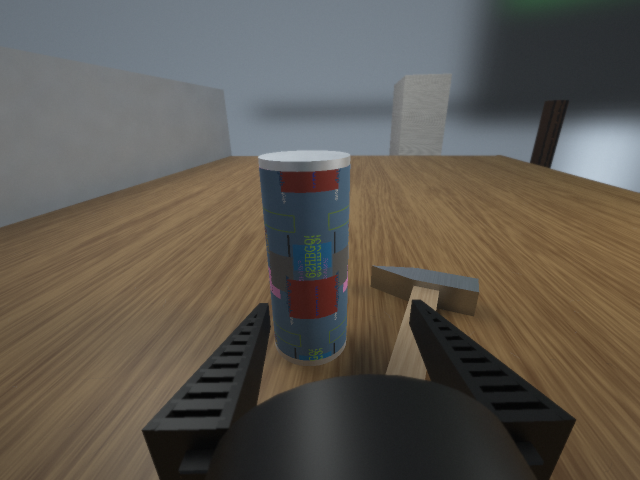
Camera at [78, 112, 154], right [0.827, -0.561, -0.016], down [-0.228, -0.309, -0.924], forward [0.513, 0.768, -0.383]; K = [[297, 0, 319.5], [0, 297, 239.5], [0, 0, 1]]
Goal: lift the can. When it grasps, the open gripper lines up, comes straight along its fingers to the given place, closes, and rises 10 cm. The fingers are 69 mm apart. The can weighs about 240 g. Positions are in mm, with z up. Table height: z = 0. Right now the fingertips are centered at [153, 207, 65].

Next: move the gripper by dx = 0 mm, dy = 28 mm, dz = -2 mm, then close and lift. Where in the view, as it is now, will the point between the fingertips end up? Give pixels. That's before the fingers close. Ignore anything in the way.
[308, 291]

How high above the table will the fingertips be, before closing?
63 mm

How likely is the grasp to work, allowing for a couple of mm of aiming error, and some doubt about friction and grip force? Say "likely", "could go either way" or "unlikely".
unlikely
